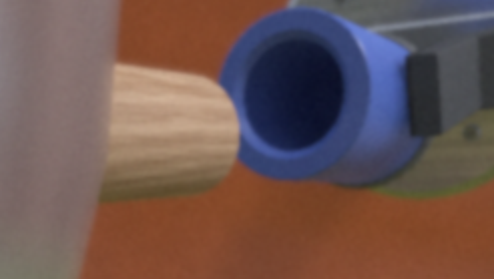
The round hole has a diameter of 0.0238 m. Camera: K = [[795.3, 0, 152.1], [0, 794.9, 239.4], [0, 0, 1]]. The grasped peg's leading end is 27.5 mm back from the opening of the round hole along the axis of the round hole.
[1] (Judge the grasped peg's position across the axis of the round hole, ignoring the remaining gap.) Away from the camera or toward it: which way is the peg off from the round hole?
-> away

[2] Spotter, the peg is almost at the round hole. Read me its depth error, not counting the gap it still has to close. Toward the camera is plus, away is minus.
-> -4 mm

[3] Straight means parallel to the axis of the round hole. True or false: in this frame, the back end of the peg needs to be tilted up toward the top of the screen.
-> True

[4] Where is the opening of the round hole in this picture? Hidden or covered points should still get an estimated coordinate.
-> x=288, y=94

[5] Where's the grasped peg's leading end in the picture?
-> x=192, y=136

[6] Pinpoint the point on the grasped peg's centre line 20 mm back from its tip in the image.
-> x=127, y=134

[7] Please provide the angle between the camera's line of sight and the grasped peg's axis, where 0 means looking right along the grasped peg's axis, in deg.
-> 33°

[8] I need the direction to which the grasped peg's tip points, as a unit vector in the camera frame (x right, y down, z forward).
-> [0.59, -0.09, 0.81]

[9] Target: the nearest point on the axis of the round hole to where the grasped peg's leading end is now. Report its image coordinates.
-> x=220, y=78

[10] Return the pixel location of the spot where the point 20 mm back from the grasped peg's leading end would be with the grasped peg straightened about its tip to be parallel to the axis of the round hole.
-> x=127, y=128

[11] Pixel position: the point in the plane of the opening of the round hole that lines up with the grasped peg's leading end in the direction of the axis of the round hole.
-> x=262, y=144
